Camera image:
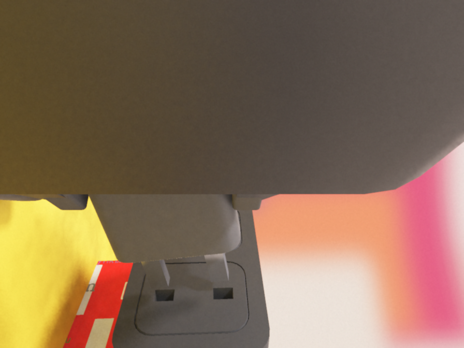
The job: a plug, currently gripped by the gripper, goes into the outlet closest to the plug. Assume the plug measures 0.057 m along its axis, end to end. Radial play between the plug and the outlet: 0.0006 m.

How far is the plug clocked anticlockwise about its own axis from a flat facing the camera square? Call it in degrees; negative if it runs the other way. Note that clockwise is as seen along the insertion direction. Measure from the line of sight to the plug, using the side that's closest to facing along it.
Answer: -19

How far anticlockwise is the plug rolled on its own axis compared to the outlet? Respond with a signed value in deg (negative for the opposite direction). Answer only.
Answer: -2

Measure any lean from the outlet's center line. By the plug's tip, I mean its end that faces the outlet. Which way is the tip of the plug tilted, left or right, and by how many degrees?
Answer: Right, 8 degrees

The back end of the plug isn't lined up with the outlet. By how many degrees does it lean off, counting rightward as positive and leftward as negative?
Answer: -8°

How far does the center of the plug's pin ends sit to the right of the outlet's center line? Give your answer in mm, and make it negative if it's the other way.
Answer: -0.7

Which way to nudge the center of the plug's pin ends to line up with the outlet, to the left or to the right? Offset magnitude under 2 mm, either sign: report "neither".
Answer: neither

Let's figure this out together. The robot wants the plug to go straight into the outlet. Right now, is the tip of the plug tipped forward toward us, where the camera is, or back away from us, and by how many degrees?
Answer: Forward toward us, 2 degrees.

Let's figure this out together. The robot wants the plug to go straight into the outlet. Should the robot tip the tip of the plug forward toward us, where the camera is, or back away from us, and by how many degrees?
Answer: Back away from us, 2 degrees.

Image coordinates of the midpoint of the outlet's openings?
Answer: (193, 294)

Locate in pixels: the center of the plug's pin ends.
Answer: (190, 280)

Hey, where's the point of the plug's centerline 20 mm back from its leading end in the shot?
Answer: (178, 240)

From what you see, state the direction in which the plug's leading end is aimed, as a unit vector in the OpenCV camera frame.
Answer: [0.14, 0.85, 0.51]

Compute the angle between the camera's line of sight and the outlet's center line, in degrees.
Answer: 39

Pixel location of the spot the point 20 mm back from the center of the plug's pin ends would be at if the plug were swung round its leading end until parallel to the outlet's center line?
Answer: (186, 239)

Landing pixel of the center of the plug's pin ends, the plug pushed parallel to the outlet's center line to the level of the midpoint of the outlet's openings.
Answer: (191, 292)
